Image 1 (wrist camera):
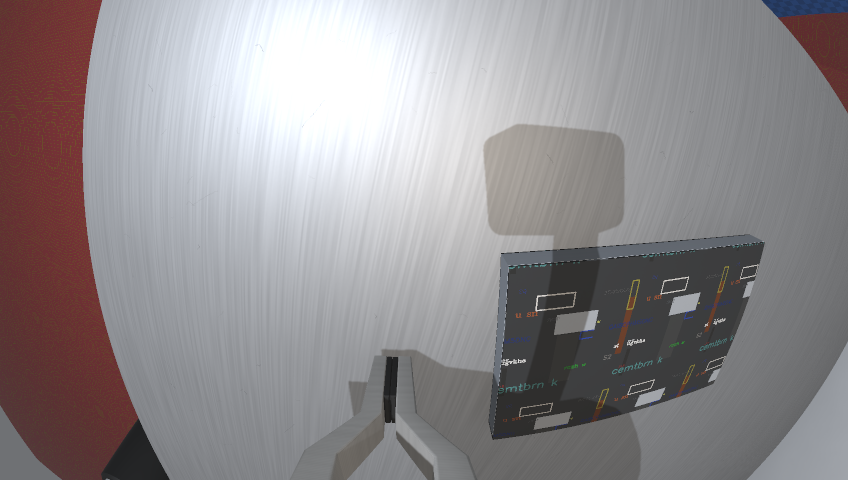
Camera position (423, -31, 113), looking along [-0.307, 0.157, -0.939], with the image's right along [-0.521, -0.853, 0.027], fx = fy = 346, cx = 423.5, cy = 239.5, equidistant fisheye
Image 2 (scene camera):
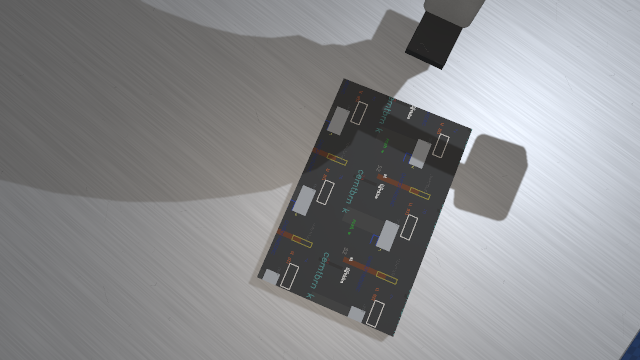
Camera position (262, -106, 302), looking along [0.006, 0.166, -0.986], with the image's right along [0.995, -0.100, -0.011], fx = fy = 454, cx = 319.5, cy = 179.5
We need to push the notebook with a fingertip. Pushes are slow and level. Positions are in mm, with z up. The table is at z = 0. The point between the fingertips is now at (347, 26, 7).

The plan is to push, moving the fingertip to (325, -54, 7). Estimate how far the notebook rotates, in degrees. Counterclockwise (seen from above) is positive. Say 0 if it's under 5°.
-11

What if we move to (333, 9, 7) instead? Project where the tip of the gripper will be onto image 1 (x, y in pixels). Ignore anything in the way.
(446, 375)

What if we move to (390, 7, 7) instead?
(369, 265)

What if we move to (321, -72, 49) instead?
(688, 360)

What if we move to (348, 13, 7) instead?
(419, 356)
